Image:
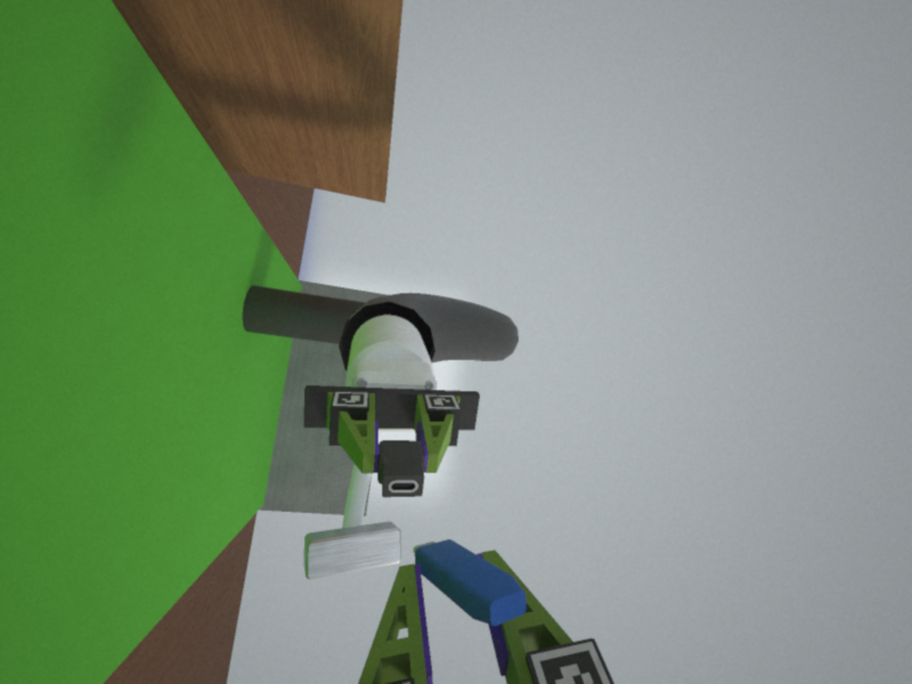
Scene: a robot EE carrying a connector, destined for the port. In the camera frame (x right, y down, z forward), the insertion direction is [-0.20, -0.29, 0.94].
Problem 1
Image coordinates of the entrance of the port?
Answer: (403, 486)

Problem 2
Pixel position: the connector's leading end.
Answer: (424, 547)

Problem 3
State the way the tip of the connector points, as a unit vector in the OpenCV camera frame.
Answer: [-0.50, 0.13, 0.86]

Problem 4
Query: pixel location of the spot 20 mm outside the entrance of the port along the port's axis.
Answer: (407, 525)

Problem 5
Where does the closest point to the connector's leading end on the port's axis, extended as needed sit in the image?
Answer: (408, 527)

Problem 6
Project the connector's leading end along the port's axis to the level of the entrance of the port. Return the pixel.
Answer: (417, 504)

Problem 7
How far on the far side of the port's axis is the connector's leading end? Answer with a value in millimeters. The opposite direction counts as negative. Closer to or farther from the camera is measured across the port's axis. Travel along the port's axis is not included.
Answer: +9.2

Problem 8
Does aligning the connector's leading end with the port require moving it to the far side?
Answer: No

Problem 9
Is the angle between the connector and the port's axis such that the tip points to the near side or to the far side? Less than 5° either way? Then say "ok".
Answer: Far side

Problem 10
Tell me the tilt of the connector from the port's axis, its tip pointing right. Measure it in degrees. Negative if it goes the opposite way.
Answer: -22
